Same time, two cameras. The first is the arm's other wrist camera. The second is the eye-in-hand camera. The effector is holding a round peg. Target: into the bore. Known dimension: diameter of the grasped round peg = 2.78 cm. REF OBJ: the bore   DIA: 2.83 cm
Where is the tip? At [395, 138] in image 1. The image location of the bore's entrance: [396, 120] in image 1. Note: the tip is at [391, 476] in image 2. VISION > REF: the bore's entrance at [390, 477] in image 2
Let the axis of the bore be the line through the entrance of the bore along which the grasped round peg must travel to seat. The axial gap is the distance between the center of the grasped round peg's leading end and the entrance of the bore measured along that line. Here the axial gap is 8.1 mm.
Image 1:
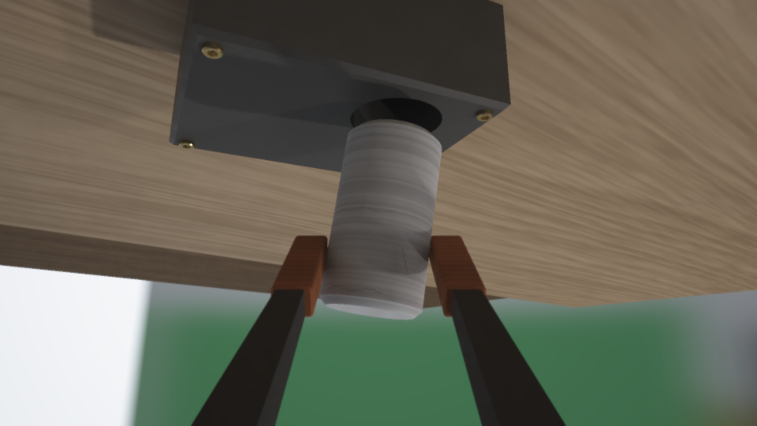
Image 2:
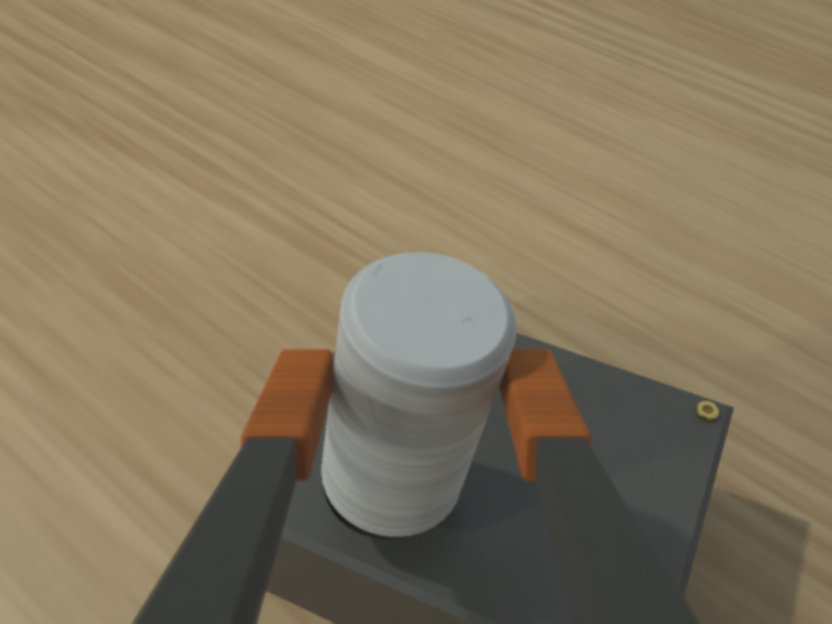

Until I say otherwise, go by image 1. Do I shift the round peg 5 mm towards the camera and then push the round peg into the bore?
Not yet. That move goes the wrong way. Tilt the round peg's tail end 8 degrees right, pivoting on its tip. Shift the round peg 5 mm away from the camera. Then guide it straight in.
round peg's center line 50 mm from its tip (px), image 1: [369, 308]
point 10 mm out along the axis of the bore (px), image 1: [396, 150]
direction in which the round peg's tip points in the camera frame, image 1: [0.14, -0.95, 0.28]
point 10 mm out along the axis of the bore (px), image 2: [389, 451]
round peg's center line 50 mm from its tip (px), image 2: [430, 311]
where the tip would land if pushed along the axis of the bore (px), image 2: [391, 496]
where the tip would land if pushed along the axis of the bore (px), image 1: [395, 113]
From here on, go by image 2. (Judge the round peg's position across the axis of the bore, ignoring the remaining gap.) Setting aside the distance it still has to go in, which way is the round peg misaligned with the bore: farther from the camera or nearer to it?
Nearer
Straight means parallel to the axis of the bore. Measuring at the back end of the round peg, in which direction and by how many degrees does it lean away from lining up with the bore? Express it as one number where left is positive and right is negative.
-8°
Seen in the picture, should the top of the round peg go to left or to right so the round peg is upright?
left
